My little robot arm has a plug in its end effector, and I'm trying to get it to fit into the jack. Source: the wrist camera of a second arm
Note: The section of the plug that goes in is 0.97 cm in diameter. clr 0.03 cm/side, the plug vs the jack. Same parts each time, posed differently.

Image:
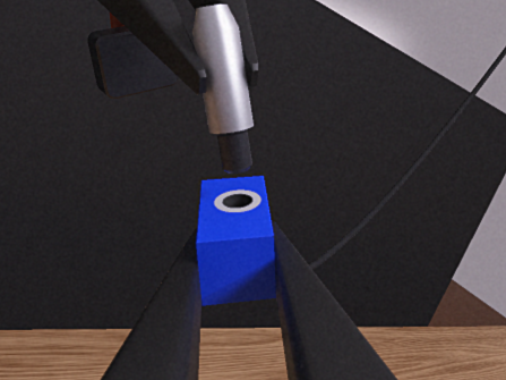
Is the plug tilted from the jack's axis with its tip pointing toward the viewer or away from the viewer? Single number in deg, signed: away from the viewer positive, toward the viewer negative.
-10
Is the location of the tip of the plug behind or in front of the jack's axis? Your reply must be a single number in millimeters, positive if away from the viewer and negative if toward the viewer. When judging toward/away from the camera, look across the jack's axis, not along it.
-2
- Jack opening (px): (237, 200)
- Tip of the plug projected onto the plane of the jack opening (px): (240, 203)
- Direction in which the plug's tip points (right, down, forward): [0.13, 0.97, 0.18]

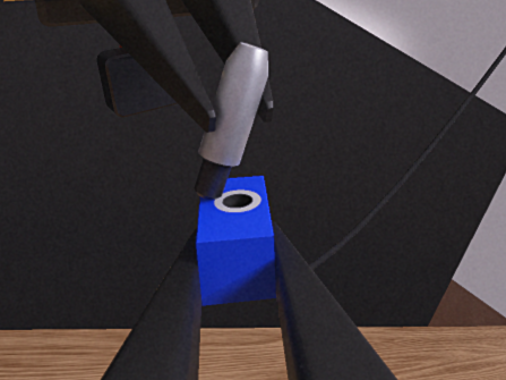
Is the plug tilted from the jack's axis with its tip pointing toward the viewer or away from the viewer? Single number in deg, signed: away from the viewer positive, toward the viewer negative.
-5
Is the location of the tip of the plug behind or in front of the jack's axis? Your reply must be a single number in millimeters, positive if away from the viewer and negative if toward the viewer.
3
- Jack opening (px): (237, 200)
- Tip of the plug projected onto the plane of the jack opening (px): (207, 199)
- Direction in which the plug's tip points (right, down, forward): [-0.32, 0.93, 0.19]
